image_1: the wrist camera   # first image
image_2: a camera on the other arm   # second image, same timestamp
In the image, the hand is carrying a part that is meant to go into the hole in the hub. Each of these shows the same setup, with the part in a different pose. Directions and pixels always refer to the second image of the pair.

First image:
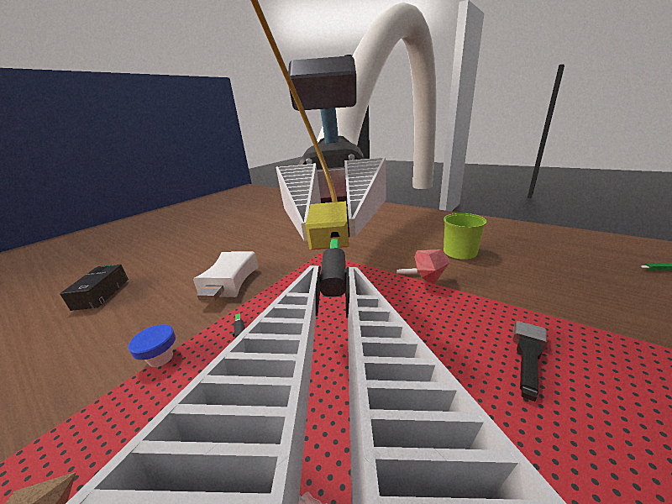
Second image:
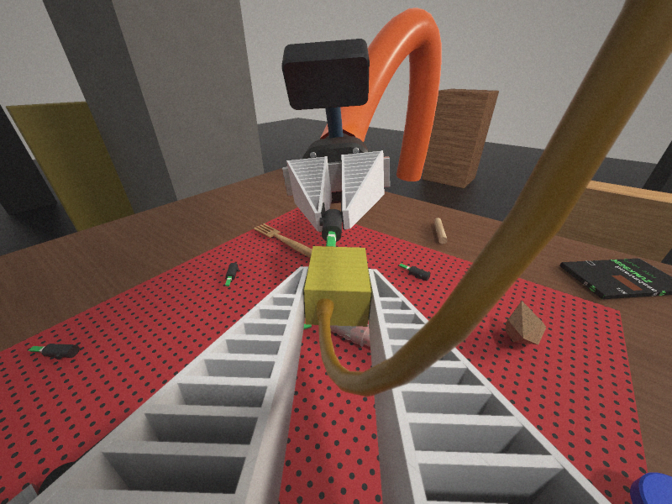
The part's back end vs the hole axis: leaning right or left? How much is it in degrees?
0.0 degrees
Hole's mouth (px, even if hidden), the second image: (329, 257)

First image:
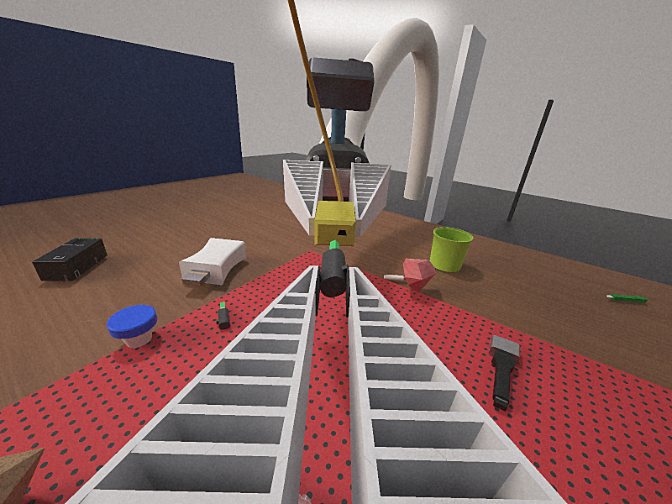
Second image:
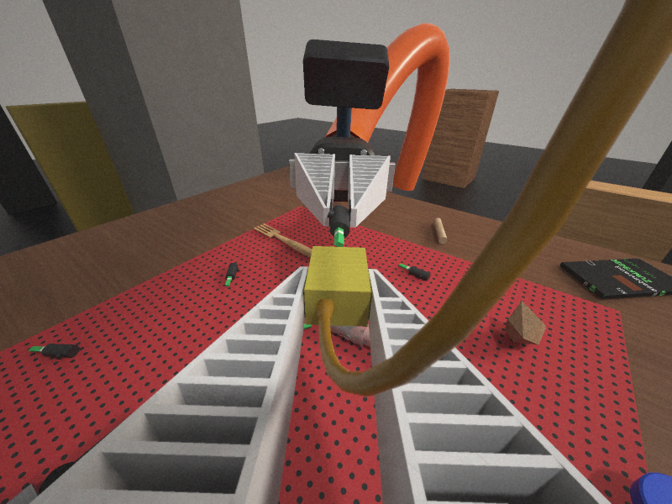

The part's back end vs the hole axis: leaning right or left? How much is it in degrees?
Left, 0.6 degrees
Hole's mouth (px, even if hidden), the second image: (329, 257)

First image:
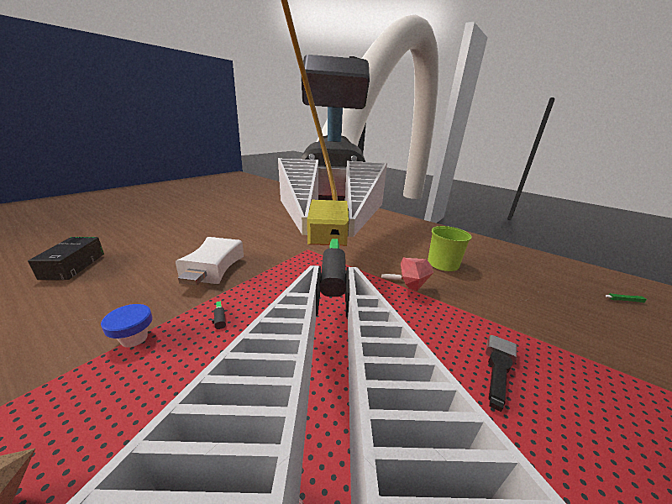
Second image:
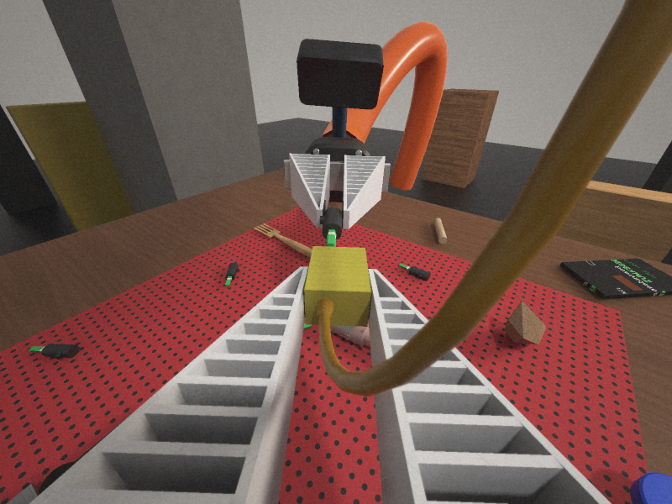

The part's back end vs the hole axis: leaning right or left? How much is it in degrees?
0.0 degrees
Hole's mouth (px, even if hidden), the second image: (329, 257)
